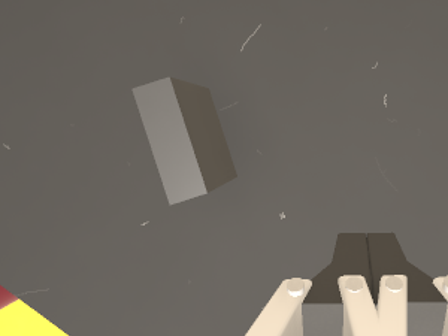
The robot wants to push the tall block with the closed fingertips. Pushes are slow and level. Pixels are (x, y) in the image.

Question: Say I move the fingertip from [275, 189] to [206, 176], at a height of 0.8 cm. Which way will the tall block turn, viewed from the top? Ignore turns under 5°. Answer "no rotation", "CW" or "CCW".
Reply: CW
